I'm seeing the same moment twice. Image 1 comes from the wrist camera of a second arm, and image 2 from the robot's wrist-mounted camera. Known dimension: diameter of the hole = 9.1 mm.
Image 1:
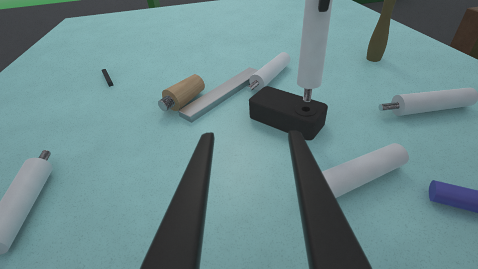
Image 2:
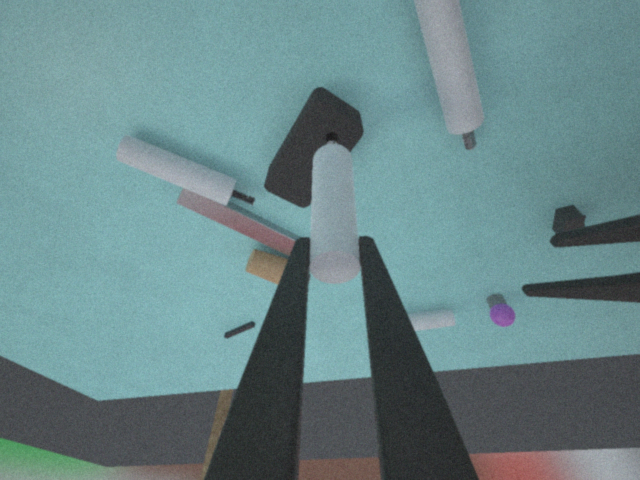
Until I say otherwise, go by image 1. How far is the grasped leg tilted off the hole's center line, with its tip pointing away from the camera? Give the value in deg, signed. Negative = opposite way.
0
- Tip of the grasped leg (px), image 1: (306, 99)
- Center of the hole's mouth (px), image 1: (305, 109)
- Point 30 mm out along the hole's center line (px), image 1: (308, 83)
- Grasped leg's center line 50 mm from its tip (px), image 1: (312, 52)
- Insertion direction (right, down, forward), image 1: [0.07, 0.76, 0.65]
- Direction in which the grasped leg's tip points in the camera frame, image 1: [0.07, 0.76, 0.65]
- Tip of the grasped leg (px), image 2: (332, 146)
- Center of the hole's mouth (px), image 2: (332, 138)
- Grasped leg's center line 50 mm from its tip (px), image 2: (333, 191)
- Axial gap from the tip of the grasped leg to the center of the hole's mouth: 0.0111 m
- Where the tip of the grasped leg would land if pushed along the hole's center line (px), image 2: (332, 138)
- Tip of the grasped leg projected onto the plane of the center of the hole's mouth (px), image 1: (305, 109)

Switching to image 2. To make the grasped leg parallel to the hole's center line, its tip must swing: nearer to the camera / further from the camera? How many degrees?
0°

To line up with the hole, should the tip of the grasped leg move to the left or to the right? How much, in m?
0.0000 m
